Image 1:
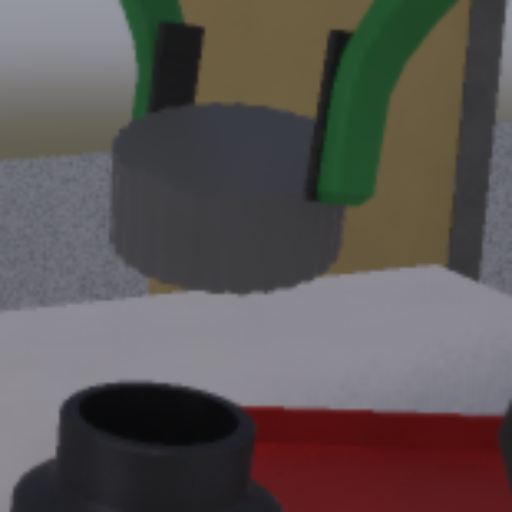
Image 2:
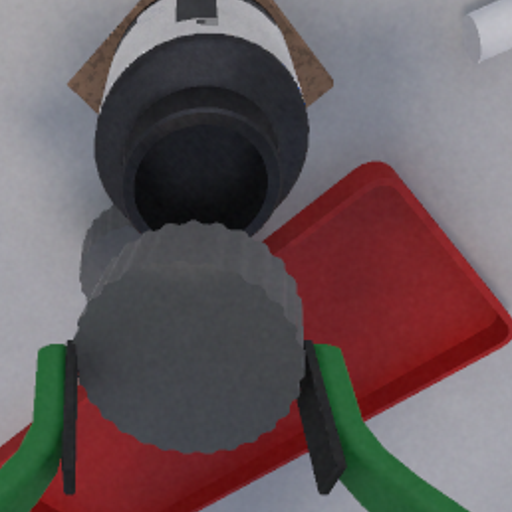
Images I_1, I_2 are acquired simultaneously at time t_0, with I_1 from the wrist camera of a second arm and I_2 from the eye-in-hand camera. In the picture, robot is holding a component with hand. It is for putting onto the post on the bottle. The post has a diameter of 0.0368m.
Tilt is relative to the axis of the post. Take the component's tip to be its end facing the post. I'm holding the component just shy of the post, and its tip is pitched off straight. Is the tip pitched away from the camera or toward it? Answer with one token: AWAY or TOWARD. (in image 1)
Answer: AWAY
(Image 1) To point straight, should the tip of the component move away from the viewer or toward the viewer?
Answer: toward
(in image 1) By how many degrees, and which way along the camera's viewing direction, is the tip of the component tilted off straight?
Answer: 13° away from the camera
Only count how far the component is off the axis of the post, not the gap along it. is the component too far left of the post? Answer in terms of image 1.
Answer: no
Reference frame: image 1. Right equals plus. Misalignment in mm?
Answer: 8.4 mm
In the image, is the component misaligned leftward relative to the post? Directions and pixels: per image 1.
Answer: No
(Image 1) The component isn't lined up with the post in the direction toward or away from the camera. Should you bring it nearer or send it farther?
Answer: Nearer
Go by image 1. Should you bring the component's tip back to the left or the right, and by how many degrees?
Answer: The left, 2°
